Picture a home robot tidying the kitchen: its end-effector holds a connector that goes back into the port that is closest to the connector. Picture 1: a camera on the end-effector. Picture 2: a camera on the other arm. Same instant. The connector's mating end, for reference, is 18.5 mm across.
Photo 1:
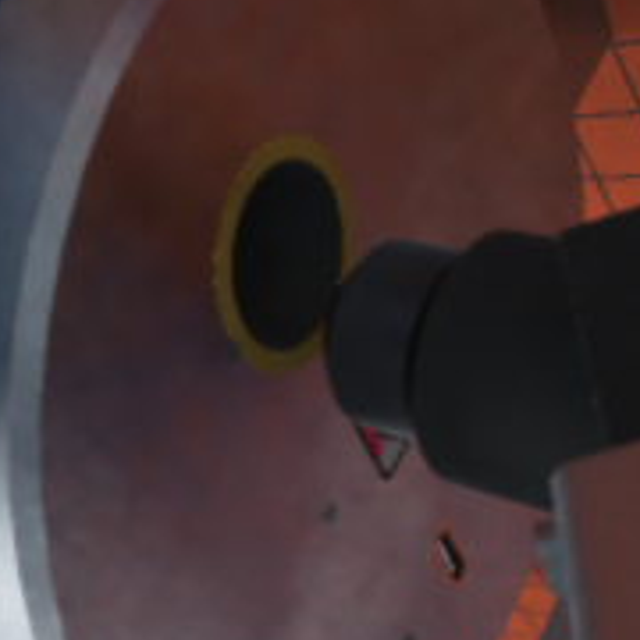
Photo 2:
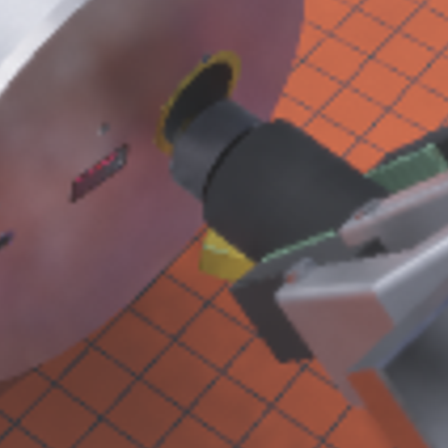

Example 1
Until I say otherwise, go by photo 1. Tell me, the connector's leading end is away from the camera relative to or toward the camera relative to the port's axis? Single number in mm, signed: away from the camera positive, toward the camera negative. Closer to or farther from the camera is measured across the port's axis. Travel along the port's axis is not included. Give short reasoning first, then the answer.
Photo 1: leading end at x=361, y=327, port at x=289, y=255
Photo 2: leading end at x=195, y=135, port at x=198, y=102
Let g be the gap along the axis, d the offset away from photo 1's camera, and s the offset downward in photo 1
s ≈ 6.0 mm
In photo 1 it looks 7.8 mm out along the axis: 0.82 g + 0.57 d - 0.01 s = 7.8
In photo 2 it looks 5.0 mm across the axis (down is positive): 1.0 d + 0.03 s = 5.0
Solving: g = 6.2 mm, d = 4.8 mm
So: 4.8
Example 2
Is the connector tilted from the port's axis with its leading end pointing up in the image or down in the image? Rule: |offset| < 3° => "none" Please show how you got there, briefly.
Leading end at x=361, y=327
20 mm back along its center line: x=541, y=371
If it were straight, that would be at x=547, y=352
The difference has a component of 19.3 px down in the image
At about 11.06 px/mm, that's 19.3 / 11.06 = 1.7 mm
Its tail end leans asin(1.7 / 20) = 5° that way, so its leading end points up in the image
So: Up
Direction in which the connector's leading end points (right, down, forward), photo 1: [-0.78, -0.21, 0.58]
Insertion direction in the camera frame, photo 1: [-0.81, -0.12, 0.57]
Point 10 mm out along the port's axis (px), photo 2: x=236, y=132
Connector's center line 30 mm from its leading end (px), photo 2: x=316, y=225
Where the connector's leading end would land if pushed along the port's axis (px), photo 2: x=171, y=116
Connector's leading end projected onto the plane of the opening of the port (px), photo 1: x=309, y=319
